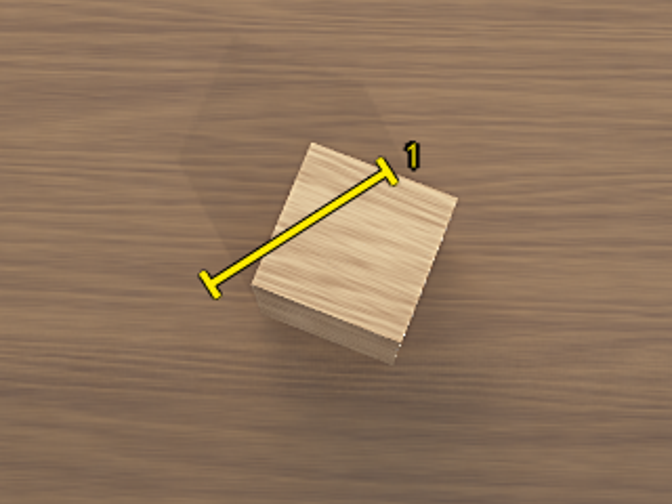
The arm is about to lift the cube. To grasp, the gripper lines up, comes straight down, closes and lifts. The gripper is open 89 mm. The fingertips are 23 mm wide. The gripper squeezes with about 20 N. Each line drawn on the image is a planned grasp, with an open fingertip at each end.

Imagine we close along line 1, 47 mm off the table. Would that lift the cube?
No
